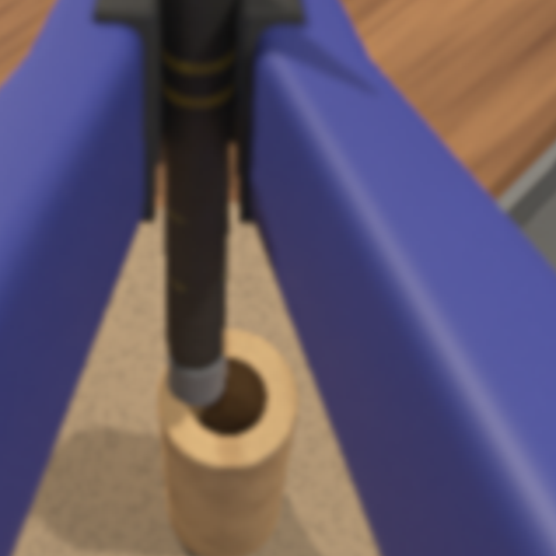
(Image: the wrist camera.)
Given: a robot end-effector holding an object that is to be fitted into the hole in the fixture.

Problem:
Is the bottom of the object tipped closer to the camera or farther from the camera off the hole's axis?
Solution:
closer

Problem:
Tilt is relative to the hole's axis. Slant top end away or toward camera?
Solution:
toward

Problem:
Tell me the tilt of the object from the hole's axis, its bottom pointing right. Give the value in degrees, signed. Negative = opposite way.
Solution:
0

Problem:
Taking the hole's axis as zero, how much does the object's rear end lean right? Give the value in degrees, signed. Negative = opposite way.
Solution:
0

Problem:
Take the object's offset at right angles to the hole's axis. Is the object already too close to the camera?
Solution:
Yes
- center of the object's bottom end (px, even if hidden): (195, 384)
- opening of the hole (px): (227, 396)
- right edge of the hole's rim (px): (268, 396)
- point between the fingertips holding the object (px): (197, 54)
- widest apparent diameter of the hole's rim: 83 px
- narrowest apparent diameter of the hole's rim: 80 px
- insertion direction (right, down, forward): [0.02, 0.61, 0.80]
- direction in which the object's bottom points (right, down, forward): [0.01, 0.76, 0.65]
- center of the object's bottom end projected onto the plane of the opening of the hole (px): (195, 408)
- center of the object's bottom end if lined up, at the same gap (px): (228, 371)
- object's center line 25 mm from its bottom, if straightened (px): (193, 309)
